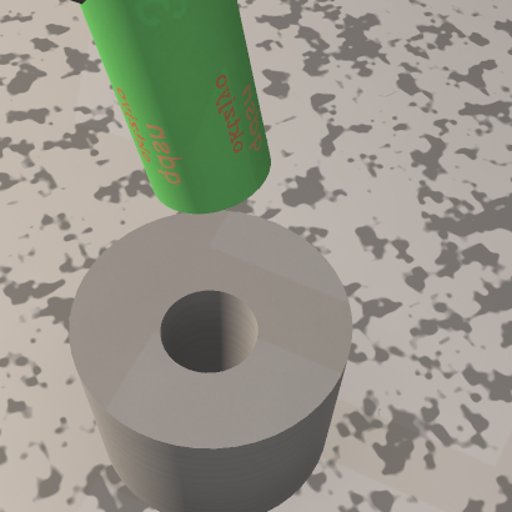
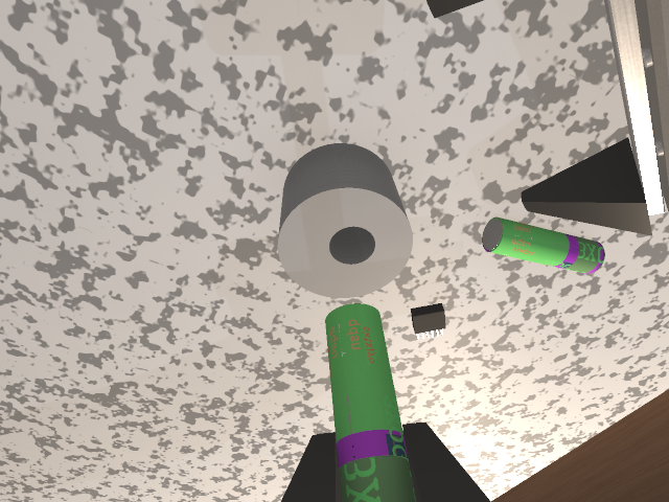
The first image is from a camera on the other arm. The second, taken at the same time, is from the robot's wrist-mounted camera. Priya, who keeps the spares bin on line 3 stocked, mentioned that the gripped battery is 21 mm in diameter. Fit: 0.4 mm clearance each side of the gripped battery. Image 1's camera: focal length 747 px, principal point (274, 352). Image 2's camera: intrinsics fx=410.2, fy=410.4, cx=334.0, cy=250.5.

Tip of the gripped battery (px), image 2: (352, 318)
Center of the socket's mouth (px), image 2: (352, 246)

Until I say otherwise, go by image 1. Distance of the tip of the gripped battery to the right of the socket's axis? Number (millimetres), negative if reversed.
2
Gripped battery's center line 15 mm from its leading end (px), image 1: (189, 98)
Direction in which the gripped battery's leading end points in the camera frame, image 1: [0.16, 0.56, 0.81]

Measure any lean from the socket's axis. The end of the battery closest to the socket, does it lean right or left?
It leans right.

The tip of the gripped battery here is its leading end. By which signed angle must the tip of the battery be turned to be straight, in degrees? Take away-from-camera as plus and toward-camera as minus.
+5.3°

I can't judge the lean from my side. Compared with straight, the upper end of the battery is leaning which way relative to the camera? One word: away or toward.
away
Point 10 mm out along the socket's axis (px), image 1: (208, 305)
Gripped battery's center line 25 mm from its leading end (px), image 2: (361, 381)
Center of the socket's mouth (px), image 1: (209, 330)
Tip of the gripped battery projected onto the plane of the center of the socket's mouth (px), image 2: (344, 247)
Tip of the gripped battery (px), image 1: (211, 171)

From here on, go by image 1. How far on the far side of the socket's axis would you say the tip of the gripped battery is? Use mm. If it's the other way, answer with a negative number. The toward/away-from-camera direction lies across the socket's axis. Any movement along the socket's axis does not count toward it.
3

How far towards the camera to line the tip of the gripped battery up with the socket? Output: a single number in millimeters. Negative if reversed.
3
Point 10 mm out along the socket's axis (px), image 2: (354, 259)
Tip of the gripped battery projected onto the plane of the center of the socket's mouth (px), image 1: (216, 317)
